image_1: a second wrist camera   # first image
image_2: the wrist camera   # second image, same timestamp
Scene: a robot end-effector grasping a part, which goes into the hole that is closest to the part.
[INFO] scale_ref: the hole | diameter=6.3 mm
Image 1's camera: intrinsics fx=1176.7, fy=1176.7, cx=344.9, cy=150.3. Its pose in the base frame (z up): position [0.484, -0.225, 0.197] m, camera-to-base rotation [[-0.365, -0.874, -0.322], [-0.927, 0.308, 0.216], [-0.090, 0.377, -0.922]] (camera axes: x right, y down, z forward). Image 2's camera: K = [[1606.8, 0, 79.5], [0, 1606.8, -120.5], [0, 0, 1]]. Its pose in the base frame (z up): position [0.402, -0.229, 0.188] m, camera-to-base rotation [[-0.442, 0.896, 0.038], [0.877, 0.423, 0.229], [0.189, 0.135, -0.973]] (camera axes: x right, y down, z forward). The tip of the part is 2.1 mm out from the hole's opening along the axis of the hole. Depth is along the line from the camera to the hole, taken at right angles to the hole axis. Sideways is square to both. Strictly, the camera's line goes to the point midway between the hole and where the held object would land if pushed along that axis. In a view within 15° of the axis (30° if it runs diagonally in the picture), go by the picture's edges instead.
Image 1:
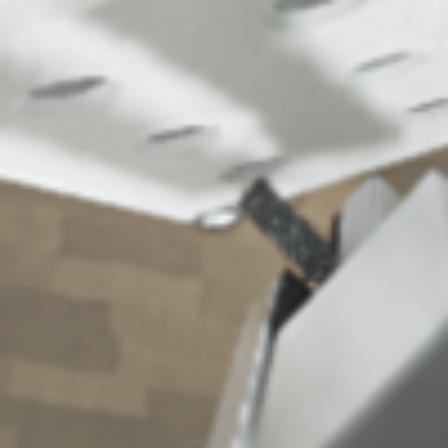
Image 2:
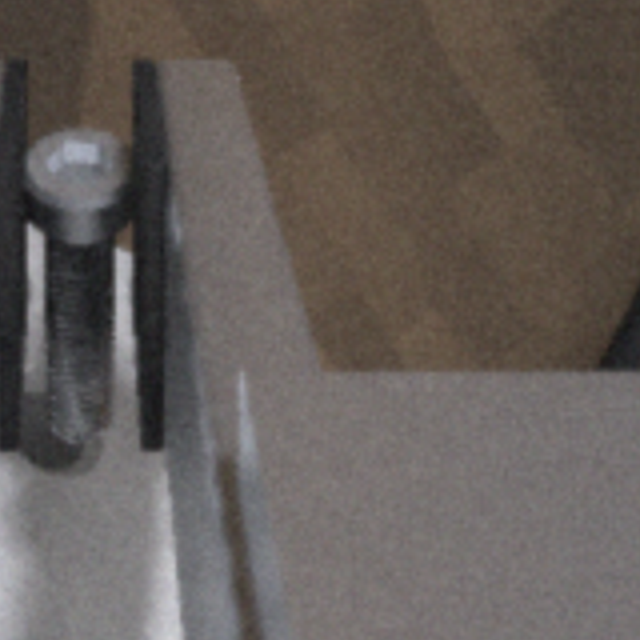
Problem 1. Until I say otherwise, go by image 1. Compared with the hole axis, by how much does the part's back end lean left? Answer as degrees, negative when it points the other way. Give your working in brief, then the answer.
Tip at (250, 190)
10 mm back along its center line: (311, 253)
If it were straight, that would be at (272, 276)
The difference has a component of 44.0 px right
At about 9.11 px/mm, that's 44.0 / 9.11 = 4.8 mm
Its back end leans asin(4.8 / 10) = 29° that way, so its tip points left
Answer: -29
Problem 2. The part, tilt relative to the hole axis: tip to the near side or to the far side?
Far side
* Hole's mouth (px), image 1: (254, 170)
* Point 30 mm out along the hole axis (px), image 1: (323, 435)
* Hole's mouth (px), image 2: (54, 423)
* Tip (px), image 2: (79, 416)
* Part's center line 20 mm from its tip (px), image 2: (79, 215)
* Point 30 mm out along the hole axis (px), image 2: (273, 189)
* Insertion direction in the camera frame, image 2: [-0.47, 0.68, 0.55]
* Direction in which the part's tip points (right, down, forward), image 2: [0.00, 0.85, 0.53]
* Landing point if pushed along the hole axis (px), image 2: (66, 431)
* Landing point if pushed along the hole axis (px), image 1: (245, 172)
